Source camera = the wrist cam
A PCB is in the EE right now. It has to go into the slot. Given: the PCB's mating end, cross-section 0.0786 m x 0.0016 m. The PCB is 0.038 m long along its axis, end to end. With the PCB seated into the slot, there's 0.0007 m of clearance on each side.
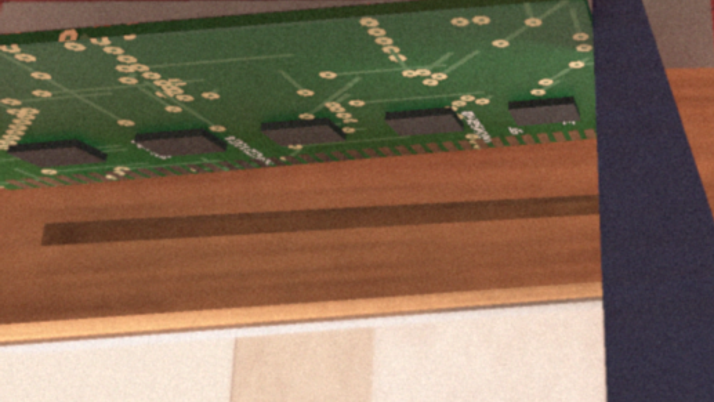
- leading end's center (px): (321, 157)
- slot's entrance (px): (364, 217)
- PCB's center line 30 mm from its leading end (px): (197, 64)
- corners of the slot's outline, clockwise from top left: (48, 223), (643, 191), (644, 211), (44, 246)
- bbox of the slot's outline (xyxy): [44, 191, 644, 246]
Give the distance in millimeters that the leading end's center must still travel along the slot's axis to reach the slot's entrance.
Hard to tell from nearly end-on: roughly 2 to 17 mm. A look from the side would help.
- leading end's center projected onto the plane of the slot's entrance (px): (339, 174)
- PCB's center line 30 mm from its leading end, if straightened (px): (248, 91)
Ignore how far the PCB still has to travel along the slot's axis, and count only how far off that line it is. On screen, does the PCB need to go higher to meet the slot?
No
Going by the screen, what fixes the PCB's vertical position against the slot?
Bring it lower
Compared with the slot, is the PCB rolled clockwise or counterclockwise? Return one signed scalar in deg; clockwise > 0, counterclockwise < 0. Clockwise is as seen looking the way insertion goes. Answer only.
0.0
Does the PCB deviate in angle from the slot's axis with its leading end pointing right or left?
right
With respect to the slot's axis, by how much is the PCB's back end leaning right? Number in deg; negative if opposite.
-10.3
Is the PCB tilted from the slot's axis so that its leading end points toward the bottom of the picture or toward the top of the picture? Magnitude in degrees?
down, 5.1°
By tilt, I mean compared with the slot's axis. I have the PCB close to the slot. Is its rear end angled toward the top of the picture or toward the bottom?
Top
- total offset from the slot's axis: 7.2 mm
